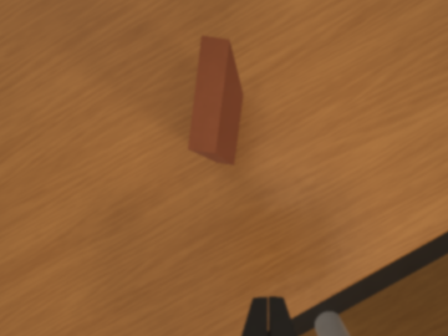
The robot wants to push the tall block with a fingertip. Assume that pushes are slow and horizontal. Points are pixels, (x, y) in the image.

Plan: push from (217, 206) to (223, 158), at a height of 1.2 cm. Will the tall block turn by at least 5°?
No.
